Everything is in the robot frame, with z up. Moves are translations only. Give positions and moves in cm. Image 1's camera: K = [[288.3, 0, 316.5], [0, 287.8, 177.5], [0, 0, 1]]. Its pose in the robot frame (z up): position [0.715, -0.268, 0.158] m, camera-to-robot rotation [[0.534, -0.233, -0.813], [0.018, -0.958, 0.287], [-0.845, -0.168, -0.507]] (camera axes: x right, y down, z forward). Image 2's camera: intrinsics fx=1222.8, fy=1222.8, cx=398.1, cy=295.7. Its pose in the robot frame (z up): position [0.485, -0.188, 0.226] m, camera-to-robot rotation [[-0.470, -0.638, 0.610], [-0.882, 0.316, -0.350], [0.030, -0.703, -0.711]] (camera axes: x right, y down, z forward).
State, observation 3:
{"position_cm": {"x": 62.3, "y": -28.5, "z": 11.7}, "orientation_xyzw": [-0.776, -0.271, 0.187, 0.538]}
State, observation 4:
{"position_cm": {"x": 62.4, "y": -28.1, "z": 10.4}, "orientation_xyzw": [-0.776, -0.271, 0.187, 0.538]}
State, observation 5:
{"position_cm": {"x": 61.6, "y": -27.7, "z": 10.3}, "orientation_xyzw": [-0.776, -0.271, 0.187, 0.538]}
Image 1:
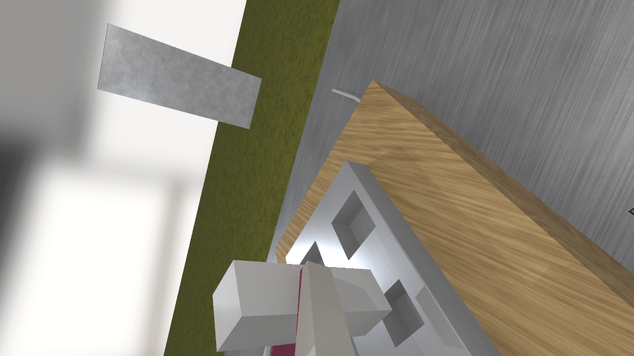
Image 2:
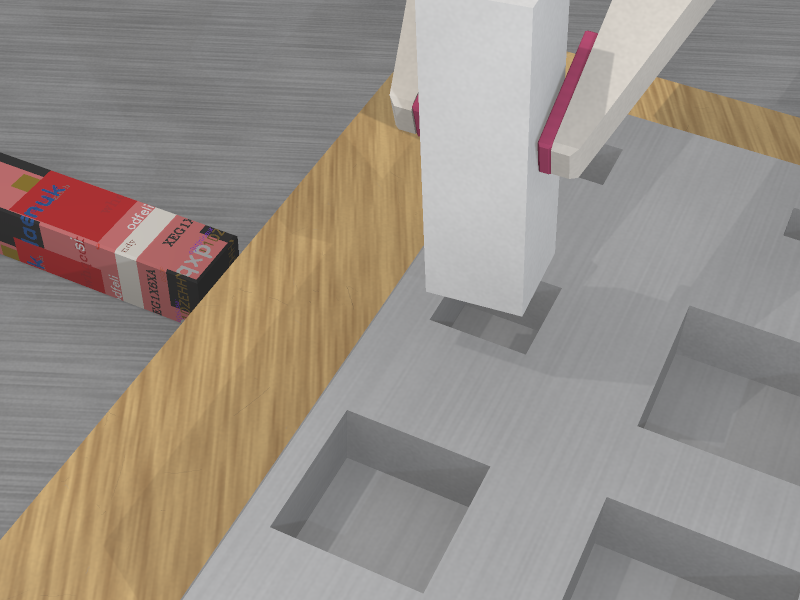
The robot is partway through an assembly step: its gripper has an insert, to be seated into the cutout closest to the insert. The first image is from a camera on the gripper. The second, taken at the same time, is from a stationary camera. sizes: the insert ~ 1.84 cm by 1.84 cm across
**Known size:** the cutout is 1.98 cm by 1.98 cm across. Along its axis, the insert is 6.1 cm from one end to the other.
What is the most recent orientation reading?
[-0.776, -0.271, 0.187, 0.538]
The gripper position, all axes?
{"x": 61.6, "y": -27.7, "z": 10.3}
